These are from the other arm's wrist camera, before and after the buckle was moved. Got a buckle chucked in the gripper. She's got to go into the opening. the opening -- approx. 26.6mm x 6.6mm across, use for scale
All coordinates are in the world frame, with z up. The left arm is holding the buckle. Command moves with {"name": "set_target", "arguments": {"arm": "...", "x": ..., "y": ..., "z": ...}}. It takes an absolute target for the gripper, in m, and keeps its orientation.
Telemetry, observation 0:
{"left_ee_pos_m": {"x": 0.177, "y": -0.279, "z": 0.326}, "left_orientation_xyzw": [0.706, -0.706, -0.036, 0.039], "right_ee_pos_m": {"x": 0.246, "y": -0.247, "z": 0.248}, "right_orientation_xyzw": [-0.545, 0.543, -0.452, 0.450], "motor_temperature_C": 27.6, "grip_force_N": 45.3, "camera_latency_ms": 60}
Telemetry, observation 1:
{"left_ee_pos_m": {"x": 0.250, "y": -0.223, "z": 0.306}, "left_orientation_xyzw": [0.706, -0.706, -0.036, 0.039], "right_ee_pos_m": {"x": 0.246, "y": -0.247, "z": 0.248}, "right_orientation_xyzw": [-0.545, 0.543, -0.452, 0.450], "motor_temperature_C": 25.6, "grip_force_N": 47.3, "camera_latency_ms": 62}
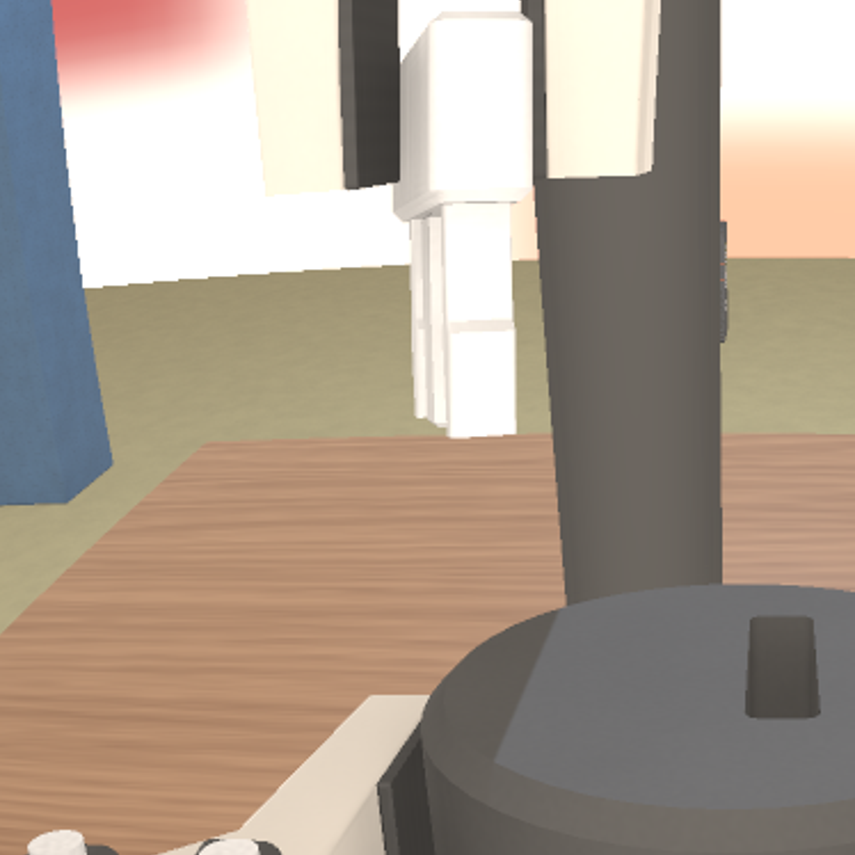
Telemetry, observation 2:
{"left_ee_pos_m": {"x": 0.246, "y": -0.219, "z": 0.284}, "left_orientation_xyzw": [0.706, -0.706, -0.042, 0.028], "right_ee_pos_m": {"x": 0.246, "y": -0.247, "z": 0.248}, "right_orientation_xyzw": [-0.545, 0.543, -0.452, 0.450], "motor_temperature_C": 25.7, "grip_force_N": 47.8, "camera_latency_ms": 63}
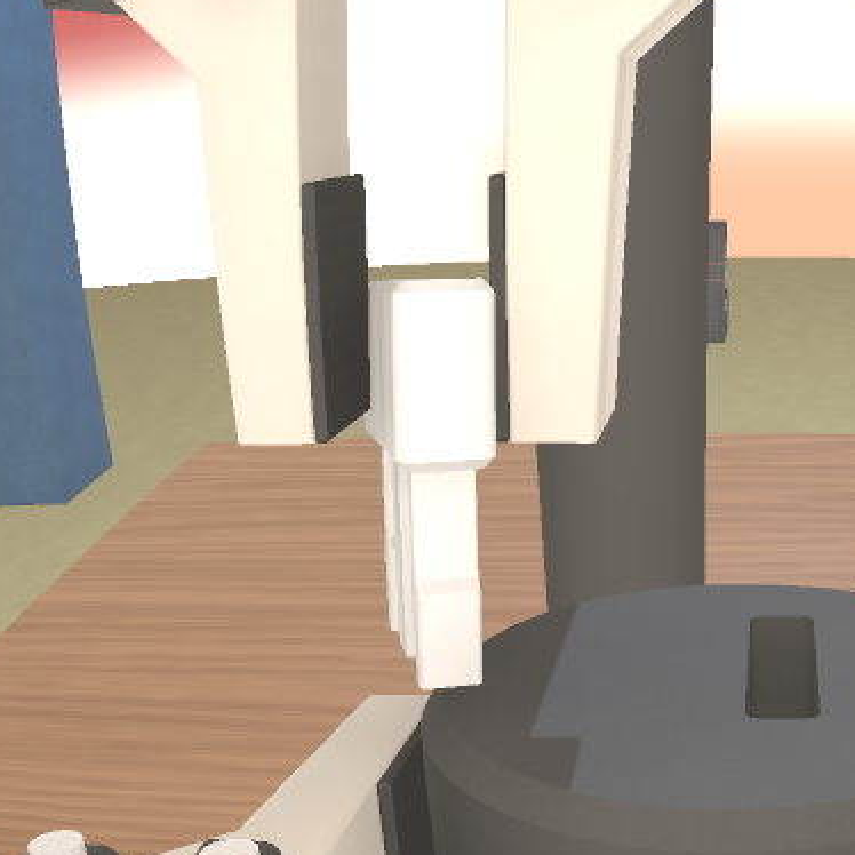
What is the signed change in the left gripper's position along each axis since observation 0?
{"x": 0.069, "y": 0.060, "z": -0.042}
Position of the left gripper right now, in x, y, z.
{"x": 0.246, "y": -0.219, "z": 0.284}
